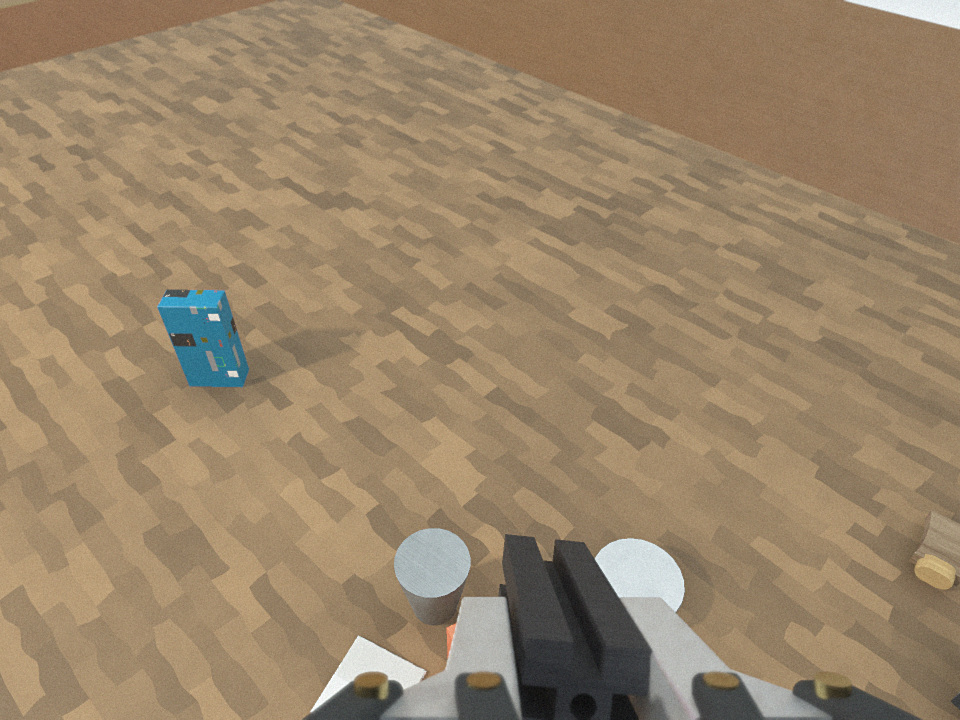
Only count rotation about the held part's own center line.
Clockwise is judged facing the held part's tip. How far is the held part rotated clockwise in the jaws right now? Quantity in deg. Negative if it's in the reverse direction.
-6
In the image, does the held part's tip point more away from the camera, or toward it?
Away
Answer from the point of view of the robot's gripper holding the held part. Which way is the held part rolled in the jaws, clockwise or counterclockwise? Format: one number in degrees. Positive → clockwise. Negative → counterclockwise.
+6
